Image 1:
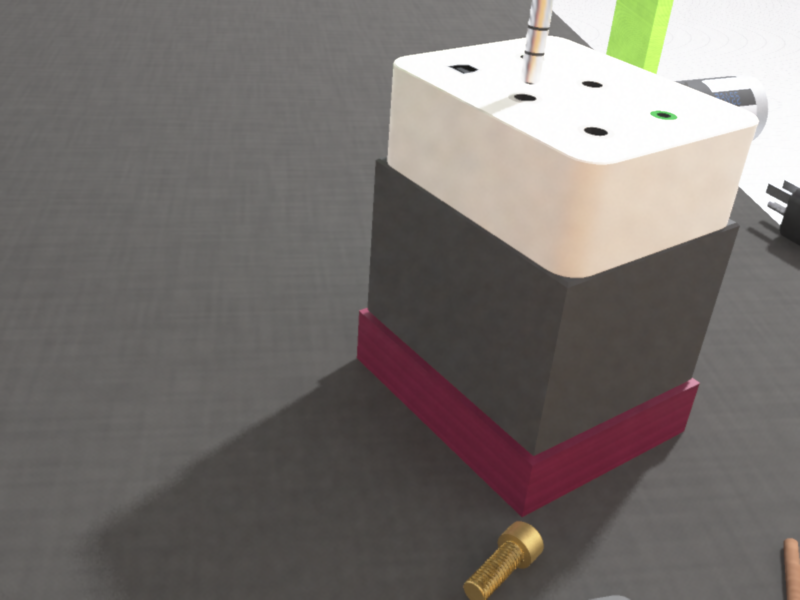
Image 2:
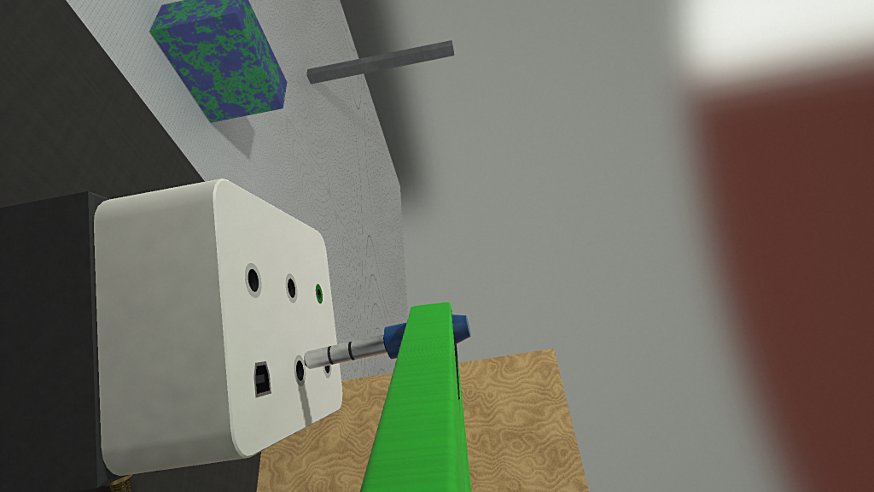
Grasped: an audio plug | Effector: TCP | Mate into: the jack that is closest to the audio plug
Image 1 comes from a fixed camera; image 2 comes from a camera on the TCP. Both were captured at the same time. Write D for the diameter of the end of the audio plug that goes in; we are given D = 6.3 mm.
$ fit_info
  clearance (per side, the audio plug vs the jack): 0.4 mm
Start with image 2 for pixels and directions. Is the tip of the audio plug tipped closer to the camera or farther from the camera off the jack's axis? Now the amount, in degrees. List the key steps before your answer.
If it were straight, the audio plug would be seen about 70° from end-on
It's seen about 67° from end-on
Its rear end leans 70 - 67 = 3° closer to the camera, so its tip points farther from the camera
So: 3° farther

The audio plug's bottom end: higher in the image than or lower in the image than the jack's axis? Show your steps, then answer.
Tip at x=306, y=360, jack at x=299, y=370
Gap along the axis ≈ 3.5 mm
Pushed straight in, it lands at x=296, y=362
Its miss has a component of 8.9 px up in the image
Scale that way ≈ 2.91 px/mm
Offset = 8.9 / 2.91 = 3.1 mm
So: Higher

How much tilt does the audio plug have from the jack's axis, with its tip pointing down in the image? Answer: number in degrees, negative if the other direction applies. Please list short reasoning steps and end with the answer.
Tip at x=306, y=360
50 mm back along its center line: x=445, y=330
If it were straight, that would be at x=447, y=338
The difference has a component of 8.0 px up in the image
At about 2.99 px/mm, that's 8.0 / 2.99 = 2.7 mm
Its rear end leans asin(2.7 / 50) = 3° that way, so its tip points down in the image
So: 3

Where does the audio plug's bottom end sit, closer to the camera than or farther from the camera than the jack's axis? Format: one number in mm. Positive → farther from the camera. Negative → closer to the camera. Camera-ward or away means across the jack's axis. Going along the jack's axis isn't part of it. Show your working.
Image 2: tip at x=306, y=360, jack at x=299, y=370
Image 1: tip at x=529, y=82, jack at x=525, y=97
Let g be the gap along the axis, d the offset away from image 2's camera, and s the offset downward in image 2
s ≈ -3.0 mm
In image 2 it looks 2.5 mm out along the axis: 0.93 g + 0.36 d = 2.5
In image 1 it looks 0.6 mm across the axis (right is positive): 0.7 d - 0.72 s = 0.6
Solving: g = 3.6 mm, d = -2.2 mm
So: -2.2

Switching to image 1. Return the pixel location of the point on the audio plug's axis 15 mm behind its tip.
x=537, y=33

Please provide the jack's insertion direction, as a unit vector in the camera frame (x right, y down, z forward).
[-0.07, 0.84, 0.54]

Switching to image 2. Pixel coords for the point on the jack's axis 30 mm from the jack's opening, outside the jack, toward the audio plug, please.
x=382, y=357

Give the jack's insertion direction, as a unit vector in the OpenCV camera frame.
[-0.98, 0.17, 0.08]

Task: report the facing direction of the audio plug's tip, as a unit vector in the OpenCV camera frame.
[-0.97, 0.23, 0.11]

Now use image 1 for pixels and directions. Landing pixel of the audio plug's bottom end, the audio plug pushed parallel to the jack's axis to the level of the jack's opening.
x=527, y=94
